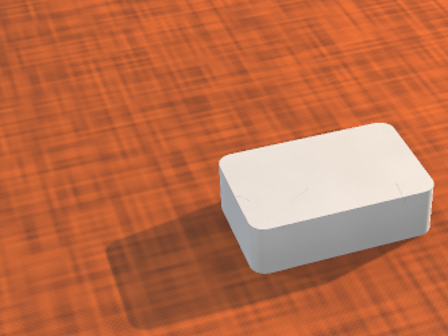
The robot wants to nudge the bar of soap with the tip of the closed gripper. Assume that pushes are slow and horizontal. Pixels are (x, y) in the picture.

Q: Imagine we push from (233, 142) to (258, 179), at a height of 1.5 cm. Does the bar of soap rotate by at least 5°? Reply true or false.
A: true
